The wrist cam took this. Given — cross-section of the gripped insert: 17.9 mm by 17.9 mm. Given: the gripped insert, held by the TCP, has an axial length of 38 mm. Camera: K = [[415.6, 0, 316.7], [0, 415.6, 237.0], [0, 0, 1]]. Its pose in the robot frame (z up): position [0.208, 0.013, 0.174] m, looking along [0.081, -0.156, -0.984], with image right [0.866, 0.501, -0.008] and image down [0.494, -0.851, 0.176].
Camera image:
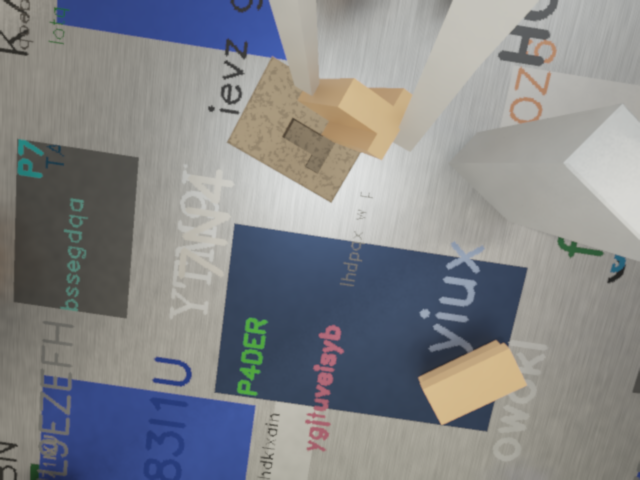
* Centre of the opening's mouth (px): (308, 139)
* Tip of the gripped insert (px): (325, 104)
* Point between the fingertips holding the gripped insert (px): (355, 114)
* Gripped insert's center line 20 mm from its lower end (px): (347, 108)
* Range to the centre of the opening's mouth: 15.9 cm
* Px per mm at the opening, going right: 2.7
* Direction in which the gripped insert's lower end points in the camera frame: [-0.30, -0.33, 0.89]
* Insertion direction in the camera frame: [0.01, -0.18, 0.98]

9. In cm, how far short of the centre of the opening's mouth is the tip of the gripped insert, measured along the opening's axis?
Hard to tell from nearly end-on: probably 0.70 to 2.40 cm. A look from the side would settle it.
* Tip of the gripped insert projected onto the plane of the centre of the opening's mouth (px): (325, 110)
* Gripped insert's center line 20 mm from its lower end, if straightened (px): (326, 94)
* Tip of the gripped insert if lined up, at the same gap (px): (307, 137)

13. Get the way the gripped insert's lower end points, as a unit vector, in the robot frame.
[-0.35, -0.01, -0.93]

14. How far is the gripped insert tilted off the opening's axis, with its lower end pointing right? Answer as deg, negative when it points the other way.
-18

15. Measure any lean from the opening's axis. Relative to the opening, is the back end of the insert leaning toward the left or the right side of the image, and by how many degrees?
Toward the right side, 18 degrees

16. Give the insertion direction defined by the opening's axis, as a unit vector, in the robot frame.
[0.00, 0.00, -1.00]

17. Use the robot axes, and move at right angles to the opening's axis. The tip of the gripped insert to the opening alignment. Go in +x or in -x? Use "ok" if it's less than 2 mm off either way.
ok

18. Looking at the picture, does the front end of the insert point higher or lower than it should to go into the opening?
higher

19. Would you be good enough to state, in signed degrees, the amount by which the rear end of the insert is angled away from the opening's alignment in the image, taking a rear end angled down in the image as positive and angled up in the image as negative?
+10°

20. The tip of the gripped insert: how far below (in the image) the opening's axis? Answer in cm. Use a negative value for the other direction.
-1.06
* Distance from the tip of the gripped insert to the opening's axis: 1.22 cm
